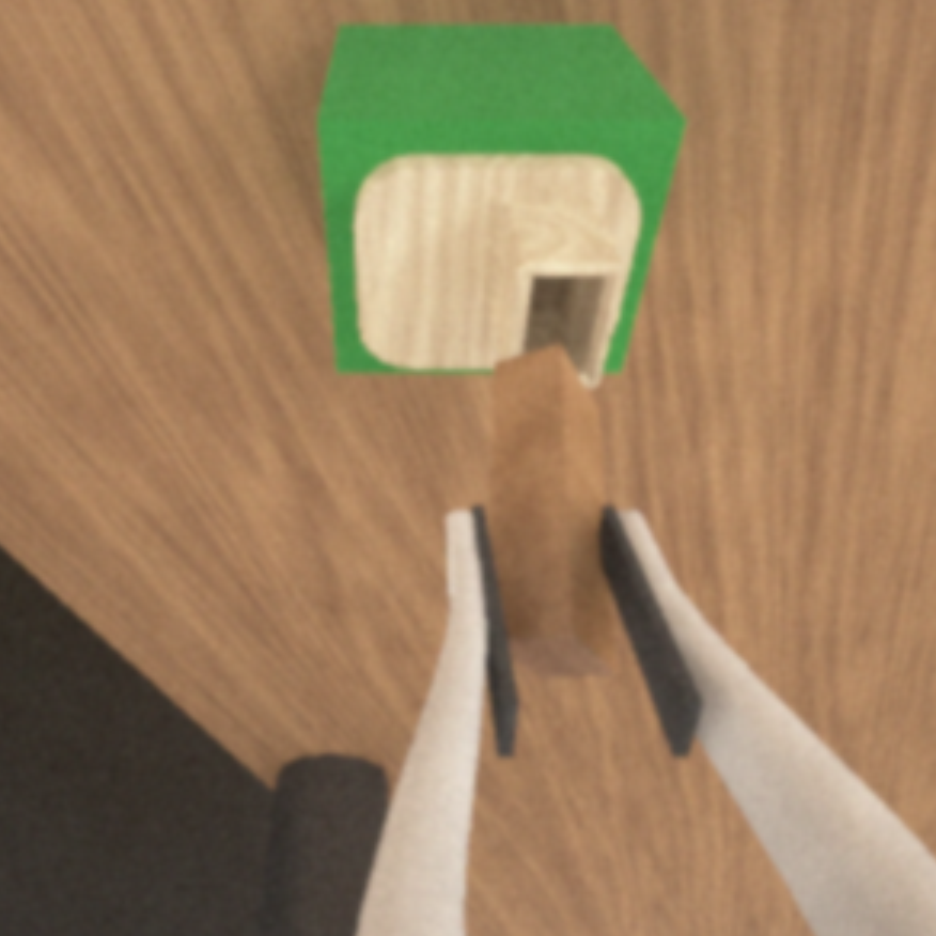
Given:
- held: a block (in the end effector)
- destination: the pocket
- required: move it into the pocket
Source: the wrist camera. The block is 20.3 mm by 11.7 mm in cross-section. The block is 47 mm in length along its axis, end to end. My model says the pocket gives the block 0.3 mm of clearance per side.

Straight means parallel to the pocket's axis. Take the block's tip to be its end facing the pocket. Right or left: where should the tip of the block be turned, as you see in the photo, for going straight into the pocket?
left
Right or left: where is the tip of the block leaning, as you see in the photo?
right
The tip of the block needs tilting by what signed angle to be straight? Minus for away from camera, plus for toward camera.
-13°
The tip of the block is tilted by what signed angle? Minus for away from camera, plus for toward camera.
+13°
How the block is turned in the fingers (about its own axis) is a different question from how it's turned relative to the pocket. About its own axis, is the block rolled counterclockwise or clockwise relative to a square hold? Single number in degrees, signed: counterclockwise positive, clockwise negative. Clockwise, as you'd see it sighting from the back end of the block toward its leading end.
30
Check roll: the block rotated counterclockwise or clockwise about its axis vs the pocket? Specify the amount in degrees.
29° counterclockwise
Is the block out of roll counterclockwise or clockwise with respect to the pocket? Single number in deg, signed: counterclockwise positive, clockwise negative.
29
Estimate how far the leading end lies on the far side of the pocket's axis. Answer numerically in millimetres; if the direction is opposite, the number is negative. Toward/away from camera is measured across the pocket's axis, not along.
6.0
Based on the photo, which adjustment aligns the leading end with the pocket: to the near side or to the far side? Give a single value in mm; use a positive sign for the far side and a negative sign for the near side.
-6.0
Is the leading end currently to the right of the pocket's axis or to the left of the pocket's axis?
Left
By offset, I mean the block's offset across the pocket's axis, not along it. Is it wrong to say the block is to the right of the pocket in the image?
Yes
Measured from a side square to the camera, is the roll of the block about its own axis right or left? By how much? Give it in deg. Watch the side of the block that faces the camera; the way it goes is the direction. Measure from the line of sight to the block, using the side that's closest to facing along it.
19° left
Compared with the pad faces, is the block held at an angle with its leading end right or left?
Right
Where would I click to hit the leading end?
[548, 385]
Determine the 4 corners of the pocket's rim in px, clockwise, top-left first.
[533, 280], [608, 280], [586, 378], [519, 378]
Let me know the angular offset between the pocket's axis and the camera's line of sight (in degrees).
37
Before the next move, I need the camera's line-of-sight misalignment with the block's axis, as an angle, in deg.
54
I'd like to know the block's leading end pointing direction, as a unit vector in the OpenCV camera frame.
[0.09, -0.84, 0.53]
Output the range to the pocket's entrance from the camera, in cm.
13.2 cm
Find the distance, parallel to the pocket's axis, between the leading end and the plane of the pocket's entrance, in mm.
5.9 mm
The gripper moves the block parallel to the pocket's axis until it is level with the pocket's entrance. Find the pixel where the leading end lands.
[543, 364]
